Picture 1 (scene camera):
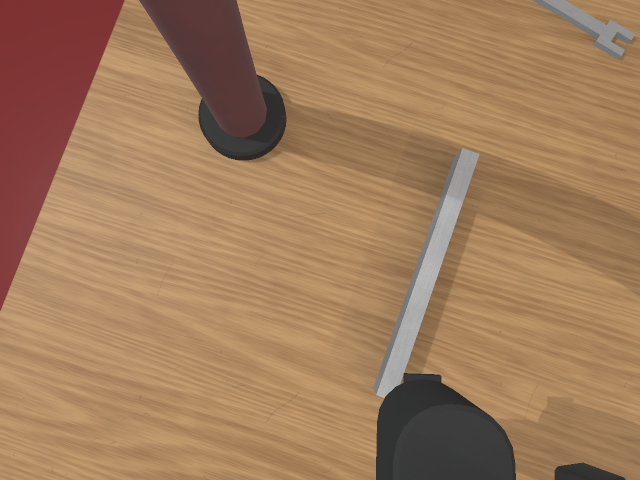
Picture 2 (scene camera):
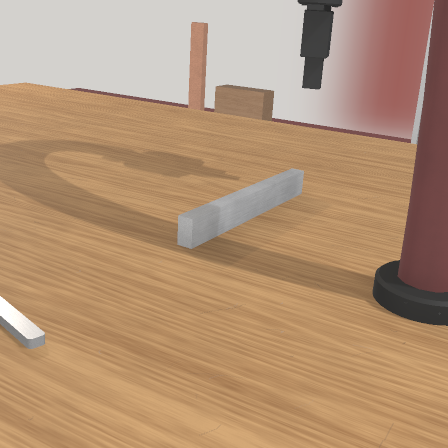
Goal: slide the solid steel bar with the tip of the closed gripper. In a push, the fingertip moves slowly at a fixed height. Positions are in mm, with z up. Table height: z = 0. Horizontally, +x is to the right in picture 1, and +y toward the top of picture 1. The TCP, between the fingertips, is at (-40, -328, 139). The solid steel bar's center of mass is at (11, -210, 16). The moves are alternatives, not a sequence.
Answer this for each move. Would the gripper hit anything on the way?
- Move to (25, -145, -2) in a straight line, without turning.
Yes
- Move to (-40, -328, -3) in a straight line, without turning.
Yes
